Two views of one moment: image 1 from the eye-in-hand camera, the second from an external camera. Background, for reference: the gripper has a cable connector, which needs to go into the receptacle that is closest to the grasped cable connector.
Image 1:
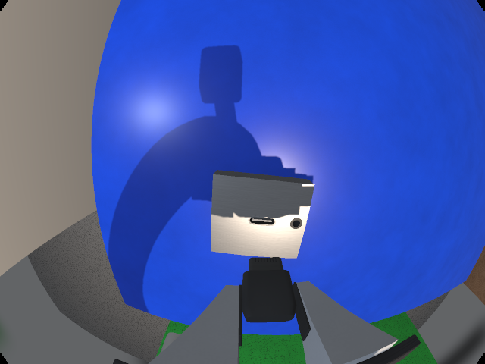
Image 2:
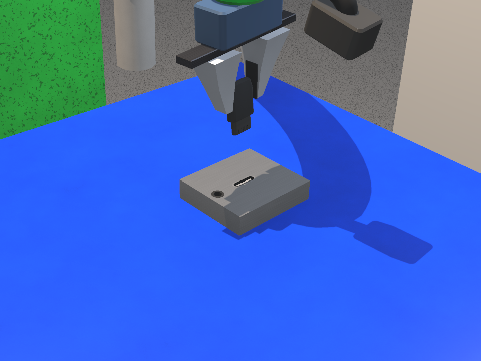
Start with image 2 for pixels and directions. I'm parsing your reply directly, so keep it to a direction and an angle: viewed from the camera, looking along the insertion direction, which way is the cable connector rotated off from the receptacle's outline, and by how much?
counterclockwise 5°

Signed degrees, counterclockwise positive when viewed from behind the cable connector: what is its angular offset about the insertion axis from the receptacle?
+5

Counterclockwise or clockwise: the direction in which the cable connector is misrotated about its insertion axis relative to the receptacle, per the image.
counterclockwise

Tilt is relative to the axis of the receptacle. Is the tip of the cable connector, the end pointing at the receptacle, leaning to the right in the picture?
Yes

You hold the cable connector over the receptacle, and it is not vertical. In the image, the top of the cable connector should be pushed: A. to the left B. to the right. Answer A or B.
B

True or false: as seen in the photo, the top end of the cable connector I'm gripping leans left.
True

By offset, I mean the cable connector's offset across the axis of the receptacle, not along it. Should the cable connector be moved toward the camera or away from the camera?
toward the camera

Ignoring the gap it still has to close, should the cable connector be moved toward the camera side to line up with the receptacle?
Yes

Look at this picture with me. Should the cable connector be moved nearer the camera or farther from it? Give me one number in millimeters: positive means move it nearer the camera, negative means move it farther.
+3.1 mm

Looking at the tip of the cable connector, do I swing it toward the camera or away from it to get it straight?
Away

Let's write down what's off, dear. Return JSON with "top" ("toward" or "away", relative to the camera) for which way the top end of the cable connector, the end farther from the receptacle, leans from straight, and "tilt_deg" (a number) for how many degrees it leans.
{"top": "away", "tilt_deg": 3}

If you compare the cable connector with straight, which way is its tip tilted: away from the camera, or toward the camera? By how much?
Toward the camera, 3 degrees

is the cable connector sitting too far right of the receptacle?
no

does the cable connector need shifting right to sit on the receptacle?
yes

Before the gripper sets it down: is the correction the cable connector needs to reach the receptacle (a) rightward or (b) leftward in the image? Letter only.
a
